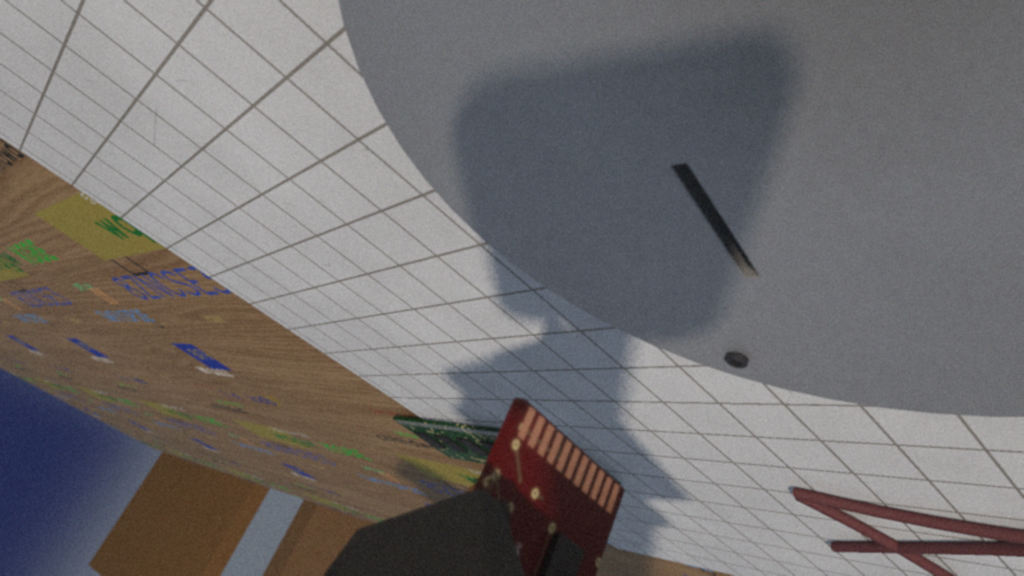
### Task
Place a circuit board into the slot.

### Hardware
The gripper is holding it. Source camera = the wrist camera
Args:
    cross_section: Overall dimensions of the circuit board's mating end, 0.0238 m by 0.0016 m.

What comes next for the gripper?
Shift the circuit board 7.5 mm to the right and 1.5 mm nearer to the camera. Then guide it straight in.
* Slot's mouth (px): (717, 225)
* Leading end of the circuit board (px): (574, 445)
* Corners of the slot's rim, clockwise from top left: (670, 166), (686, 163), (759, 277), (744, 277)
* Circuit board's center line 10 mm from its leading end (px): (543, 525)
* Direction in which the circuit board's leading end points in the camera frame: [0.39, -0.81, 0.44]
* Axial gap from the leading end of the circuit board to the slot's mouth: 36.1 mm
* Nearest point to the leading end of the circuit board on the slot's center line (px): (635, 466)
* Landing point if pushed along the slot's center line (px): (663, 214)
